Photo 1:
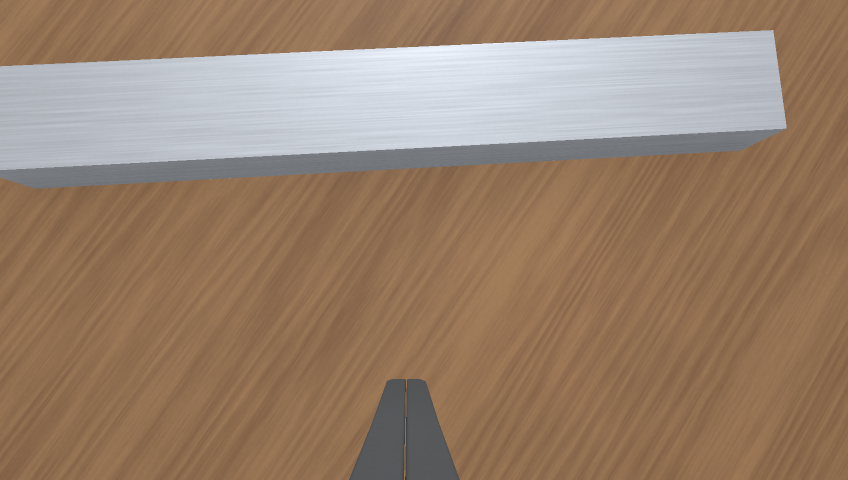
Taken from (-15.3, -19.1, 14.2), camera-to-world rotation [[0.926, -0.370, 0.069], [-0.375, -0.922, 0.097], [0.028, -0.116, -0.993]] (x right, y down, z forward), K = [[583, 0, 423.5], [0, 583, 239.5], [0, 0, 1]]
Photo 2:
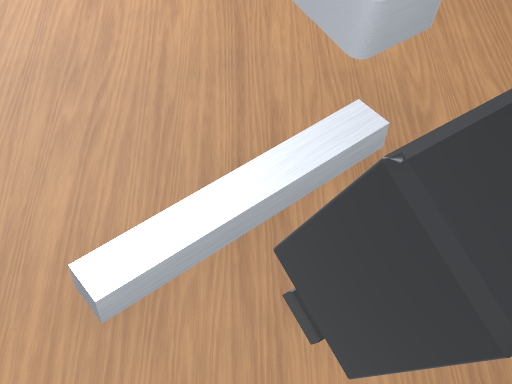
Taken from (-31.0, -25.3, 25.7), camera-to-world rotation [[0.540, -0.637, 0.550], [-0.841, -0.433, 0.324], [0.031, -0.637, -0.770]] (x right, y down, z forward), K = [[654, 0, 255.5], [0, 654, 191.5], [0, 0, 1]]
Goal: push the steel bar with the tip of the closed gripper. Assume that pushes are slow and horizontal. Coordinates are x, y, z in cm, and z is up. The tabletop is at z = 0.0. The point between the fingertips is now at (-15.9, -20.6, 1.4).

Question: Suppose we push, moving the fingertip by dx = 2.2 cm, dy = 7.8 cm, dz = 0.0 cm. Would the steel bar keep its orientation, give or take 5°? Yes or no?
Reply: No
